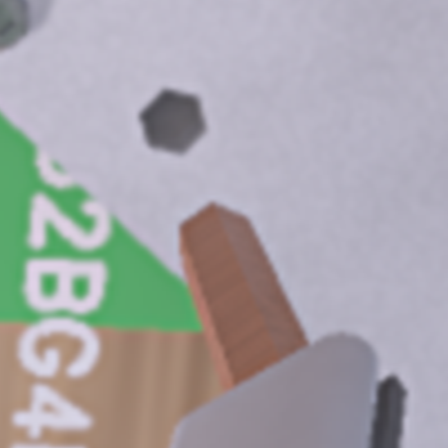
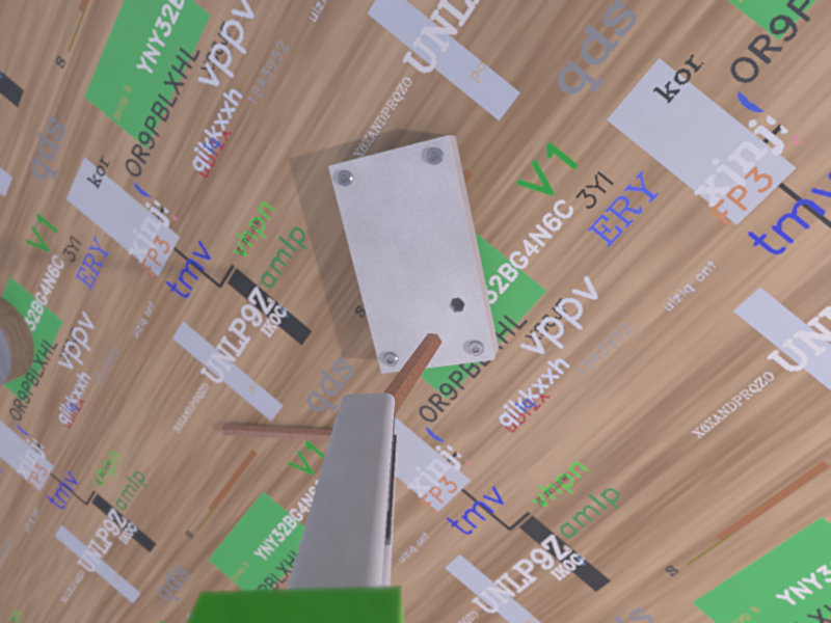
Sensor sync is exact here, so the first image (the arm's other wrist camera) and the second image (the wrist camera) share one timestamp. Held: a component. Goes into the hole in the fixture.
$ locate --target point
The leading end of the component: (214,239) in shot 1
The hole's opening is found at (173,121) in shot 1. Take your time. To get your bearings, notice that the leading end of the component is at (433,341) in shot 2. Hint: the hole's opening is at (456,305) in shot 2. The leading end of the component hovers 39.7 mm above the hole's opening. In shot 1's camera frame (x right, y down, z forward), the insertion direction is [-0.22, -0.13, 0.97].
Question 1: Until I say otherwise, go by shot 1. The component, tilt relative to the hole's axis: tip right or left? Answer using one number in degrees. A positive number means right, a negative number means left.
0

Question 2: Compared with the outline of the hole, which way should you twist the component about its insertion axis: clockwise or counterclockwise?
Twist it counterclockwise.

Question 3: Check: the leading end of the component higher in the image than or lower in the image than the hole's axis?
Lower
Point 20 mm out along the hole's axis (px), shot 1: (193,171)
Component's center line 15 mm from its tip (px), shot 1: (237,297)
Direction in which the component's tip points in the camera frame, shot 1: [-0.22, -0.13, 0.97]
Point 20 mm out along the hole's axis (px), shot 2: (445,321)
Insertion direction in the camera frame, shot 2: [0.26, -0.28, 0.92]
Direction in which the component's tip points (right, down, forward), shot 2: [0.26, -0.27, 0.93]
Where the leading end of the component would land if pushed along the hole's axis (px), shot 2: (458,303)
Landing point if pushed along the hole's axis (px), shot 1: (171,129)
